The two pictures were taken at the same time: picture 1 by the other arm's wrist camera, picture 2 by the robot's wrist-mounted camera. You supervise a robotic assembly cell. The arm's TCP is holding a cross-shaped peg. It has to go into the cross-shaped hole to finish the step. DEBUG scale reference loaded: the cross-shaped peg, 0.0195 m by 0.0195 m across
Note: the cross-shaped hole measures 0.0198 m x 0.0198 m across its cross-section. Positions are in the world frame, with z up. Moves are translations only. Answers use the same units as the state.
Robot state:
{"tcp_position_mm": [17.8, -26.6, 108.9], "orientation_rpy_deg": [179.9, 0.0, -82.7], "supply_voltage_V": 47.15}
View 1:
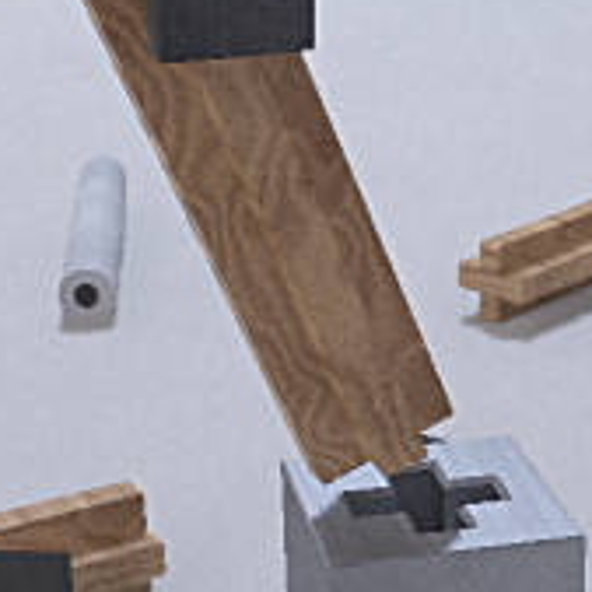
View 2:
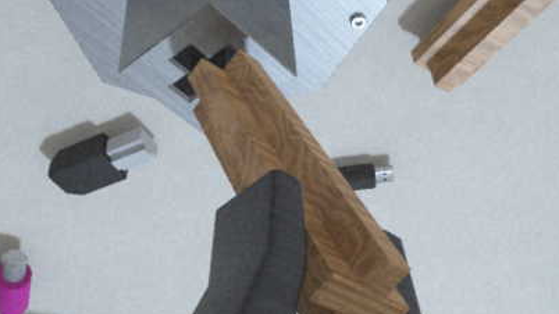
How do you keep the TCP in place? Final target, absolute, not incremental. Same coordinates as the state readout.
[17.8, -26.6, 108.9]
